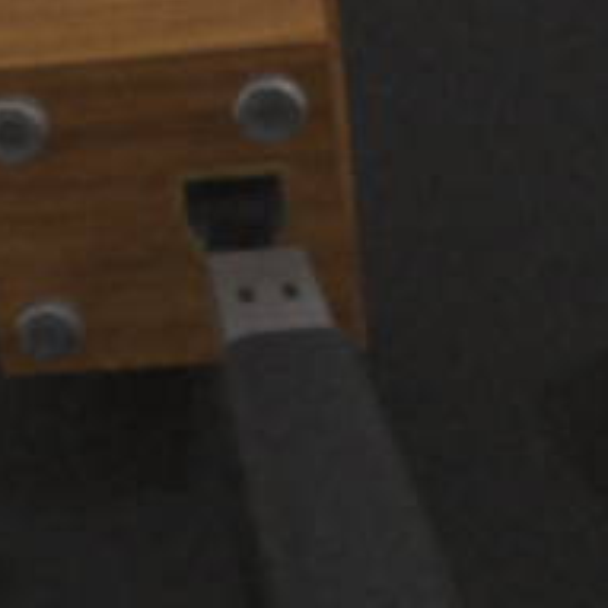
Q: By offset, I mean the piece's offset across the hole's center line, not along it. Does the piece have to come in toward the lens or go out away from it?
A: in
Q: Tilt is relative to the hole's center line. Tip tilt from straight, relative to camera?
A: 2.2° away from the camera.
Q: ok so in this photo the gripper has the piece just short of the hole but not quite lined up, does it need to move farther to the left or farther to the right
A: farther to the left
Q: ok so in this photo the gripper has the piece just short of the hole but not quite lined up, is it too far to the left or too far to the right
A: too far to the right
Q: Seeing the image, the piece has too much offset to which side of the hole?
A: The right
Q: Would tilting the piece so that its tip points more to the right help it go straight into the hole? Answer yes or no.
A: yes
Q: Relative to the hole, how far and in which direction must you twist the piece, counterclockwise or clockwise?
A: Twist it 6.7° counterclockwise.
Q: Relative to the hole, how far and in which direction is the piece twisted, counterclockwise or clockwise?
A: It's twisted 6.7° clockwise.
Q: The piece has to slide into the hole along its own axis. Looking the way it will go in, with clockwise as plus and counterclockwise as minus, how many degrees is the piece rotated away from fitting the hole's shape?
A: +6.7°
